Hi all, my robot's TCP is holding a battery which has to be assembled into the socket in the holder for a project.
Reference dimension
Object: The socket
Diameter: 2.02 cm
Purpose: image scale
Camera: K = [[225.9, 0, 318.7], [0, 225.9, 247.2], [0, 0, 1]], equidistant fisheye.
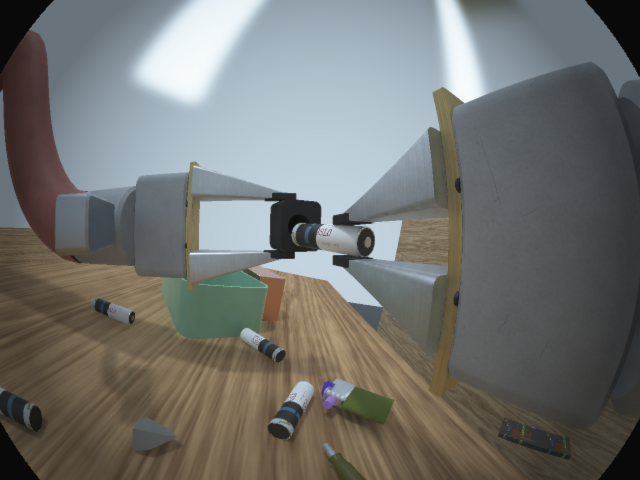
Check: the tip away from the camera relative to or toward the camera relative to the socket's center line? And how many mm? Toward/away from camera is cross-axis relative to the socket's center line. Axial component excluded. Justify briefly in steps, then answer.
Tip at [301, 234], socket at [299, 226]
Gap along the axis ≈ 6.5 mm
Pushed straight in, it lands at [297, 234]
Its miss has a component of 1.7 px toward the camera
Scale that way ≈ 1.1 px/mm
Offset = 1.7 / 1.1 = 1.5 mm
So: toward, 1.5 mm
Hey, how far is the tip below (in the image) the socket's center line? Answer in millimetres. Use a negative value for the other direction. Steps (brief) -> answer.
Tip at [301, 234], socket at [299, 226]
Gap along the axis ≈ 6.5 mm
Pushed straight in, it lands at [297, 234]
Its miss has a component of 8.0 px down in the image
Scale that way ≈ 1.22 px/mm
Offset = 8.0 / 1.22 = 6.6 mm
So: 6.6
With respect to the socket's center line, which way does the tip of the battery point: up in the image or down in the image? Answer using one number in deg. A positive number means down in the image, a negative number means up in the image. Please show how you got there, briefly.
Tip at [301, 234]
50 mm back along its center line: [347, 240]
If it were straight, that would be at [338, 236]
The difference has a component of 4.0 px down in the image
At about 1.63 px/mm, that's 4.0 / 1.63 = 2.5 mm
Its back end leans asin(2.5 / 50) = 3° that way, so its tip points up in the image
So: -3
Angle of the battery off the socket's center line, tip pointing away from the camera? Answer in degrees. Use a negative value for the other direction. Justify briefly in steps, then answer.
If it were straight, the battery would be seen about 26° from end-on
It's seen about 36° from end-on
Its back end leans 36 - 26 = 10° away from the camera, so its tip points toward the camera
So: -10
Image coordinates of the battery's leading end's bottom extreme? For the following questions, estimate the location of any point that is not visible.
[300, 246]
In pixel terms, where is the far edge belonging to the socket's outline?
[310, 226]
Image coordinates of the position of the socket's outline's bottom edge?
[299, 238]
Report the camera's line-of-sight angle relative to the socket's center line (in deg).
26°
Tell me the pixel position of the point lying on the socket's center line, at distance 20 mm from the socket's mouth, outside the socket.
[311, 226]
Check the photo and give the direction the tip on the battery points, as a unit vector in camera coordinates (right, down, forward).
[-0.64, -0.11, 0.76]
